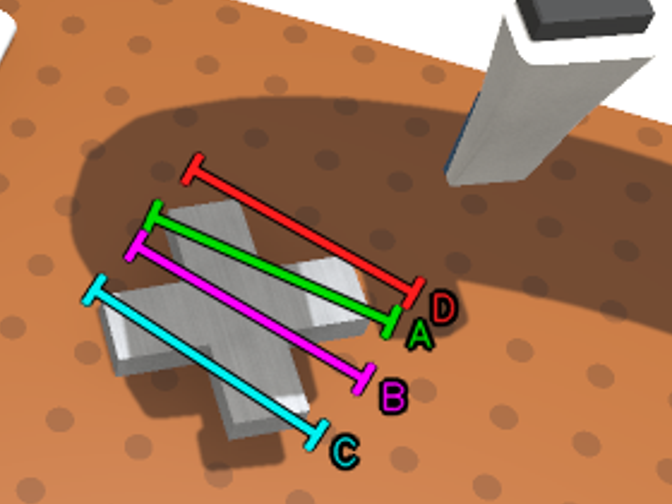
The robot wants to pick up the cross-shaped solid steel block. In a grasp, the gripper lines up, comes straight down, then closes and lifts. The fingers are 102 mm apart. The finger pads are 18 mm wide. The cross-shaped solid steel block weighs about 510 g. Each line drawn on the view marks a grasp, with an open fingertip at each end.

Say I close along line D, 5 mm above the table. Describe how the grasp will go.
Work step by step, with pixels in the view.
Open fingertips: [192, 169] and [413, 293]
Way in: clear.
The fingers overlap it by 9 mm from their tips.
They meet a corner or a slope.
That's too steep for friction to hold.
Answer: It slips out as the fingers close.
